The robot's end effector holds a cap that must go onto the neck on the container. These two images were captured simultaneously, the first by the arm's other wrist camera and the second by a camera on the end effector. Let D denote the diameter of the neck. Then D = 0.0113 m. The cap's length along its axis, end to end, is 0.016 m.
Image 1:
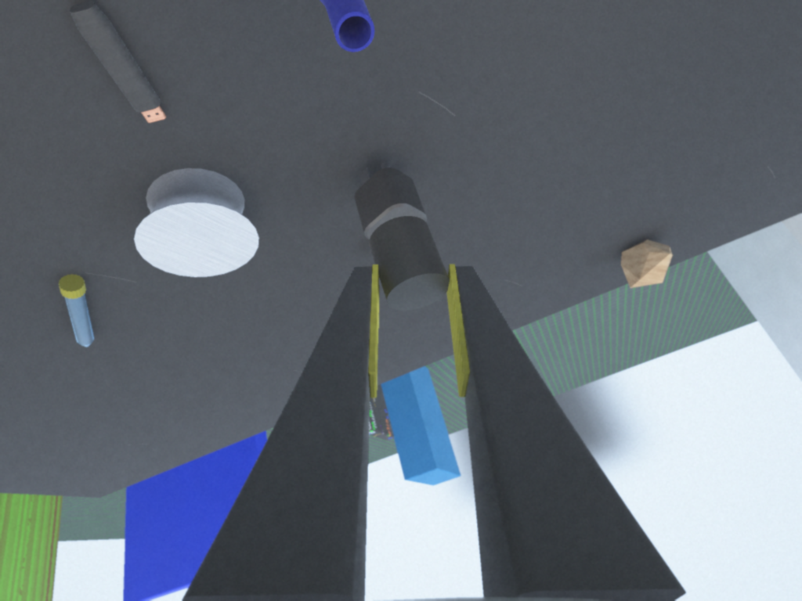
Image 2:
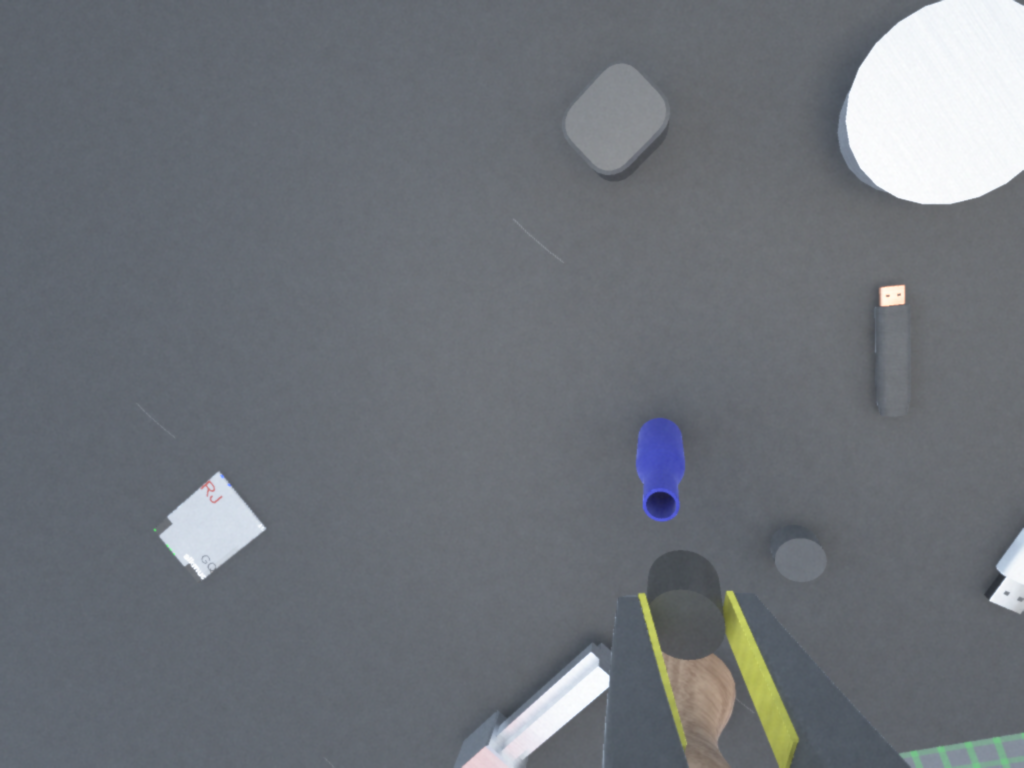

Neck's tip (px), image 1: [355, 32]
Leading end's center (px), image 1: [398, 236]
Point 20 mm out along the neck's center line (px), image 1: [370, 75]
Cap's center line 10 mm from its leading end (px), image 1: [410, 270]
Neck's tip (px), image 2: [661, 505]
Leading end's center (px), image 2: [683, 581]
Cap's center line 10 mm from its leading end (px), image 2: [683, 607]
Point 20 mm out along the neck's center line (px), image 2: [661, 534]
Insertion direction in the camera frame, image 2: [0.22, -0.23, 0.95]
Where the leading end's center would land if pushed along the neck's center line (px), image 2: [674, 471]
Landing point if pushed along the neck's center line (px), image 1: [345, 72]

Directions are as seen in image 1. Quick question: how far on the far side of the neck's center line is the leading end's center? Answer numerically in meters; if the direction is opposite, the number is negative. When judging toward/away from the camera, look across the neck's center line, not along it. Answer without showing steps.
0.010

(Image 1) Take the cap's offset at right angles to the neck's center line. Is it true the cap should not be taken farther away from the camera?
Yes

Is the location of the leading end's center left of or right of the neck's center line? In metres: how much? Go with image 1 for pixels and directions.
0.006 m left
